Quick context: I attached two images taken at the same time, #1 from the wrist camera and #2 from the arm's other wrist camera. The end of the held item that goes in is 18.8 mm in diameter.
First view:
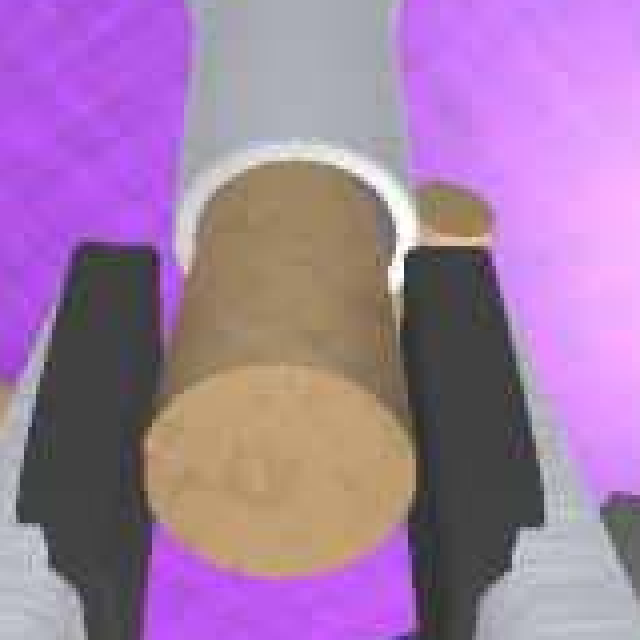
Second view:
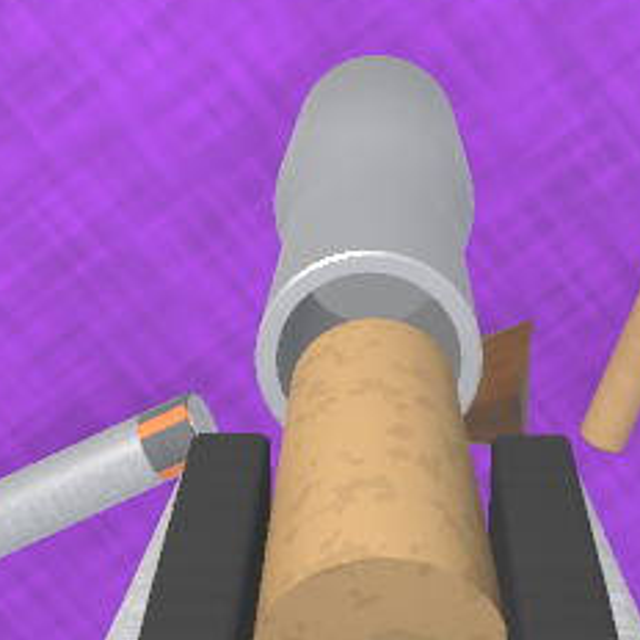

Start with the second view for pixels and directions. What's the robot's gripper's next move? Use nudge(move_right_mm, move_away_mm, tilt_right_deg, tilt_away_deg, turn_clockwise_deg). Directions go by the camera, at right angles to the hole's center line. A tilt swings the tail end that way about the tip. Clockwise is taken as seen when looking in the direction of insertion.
nudge(-0.6, -2.1, -2, -10, 0)
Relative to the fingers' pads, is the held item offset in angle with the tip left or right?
Left
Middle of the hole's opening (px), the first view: (296, 242)
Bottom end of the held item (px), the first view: (290, 241)
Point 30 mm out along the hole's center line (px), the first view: (297, 473)
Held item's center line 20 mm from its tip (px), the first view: (284, 358)
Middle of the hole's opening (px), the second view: (369, 360)
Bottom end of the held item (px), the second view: (373, 390)
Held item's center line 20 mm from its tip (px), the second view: (377, 520)
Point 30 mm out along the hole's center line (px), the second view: (363, 506)
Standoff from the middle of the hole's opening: 3 mm
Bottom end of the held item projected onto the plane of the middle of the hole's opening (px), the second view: (373, 379)
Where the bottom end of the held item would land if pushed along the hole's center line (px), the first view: (290, 224)
